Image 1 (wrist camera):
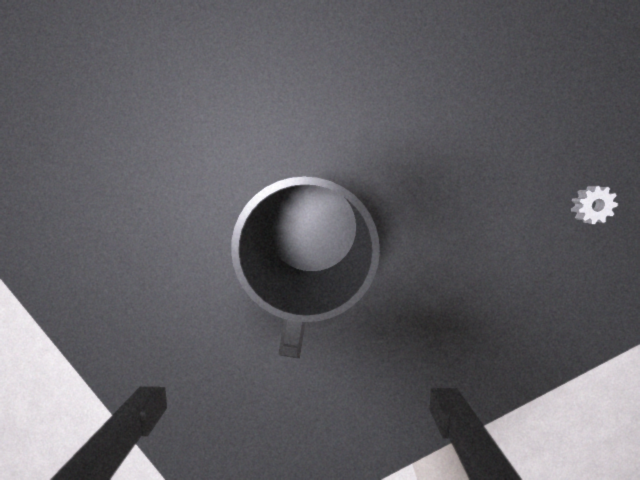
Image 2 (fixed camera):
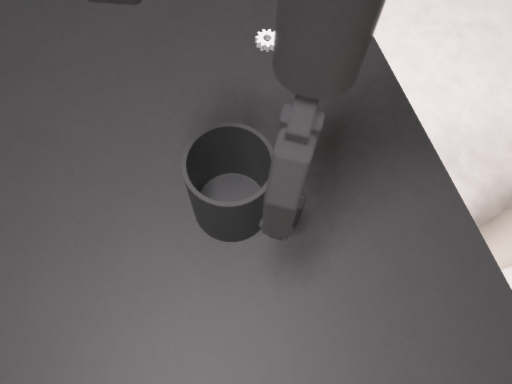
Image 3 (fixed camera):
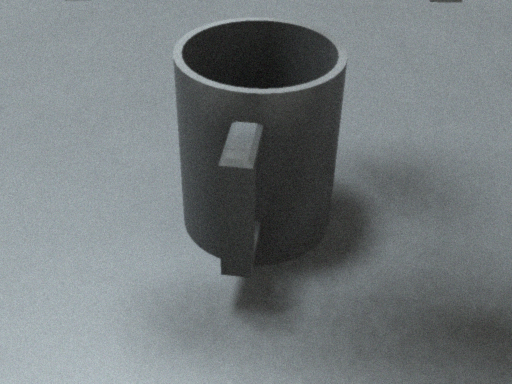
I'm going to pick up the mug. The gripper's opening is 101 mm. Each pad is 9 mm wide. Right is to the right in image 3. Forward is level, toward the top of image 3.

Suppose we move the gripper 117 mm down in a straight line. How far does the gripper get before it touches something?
All the way
